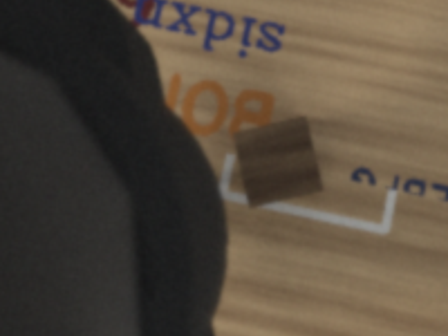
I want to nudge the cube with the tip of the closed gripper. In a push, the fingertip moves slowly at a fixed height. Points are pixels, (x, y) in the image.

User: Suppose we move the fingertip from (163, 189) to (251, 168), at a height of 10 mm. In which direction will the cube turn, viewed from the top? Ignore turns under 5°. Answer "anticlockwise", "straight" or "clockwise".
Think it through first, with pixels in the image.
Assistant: In the image, it goes mostly right.
The center of mass is at (277, 162).
The push's line passes through the center of mass.
Pushing right, through the center of mass, slides it with almost no turn.
Answer: straight
